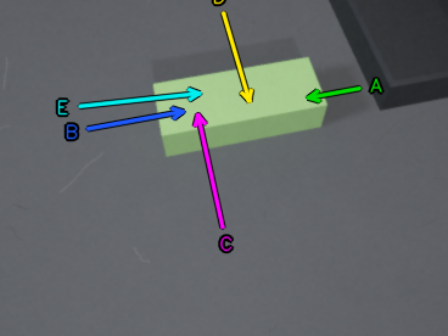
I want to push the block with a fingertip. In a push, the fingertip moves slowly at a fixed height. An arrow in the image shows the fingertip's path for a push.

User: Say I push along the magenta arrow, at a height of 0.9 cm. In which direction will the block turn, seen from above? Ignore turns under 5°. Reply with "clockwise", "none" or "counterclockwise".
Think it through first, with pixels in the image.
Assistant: The push goes from (222, 227) to (197, 114).
In the image, it goes mostly up.
The center of mass is at (238, 105).
The push's line passes left of the center of mass.
Pushing up, left of the center of mass, turns it clockwise.
Answer: clockwise
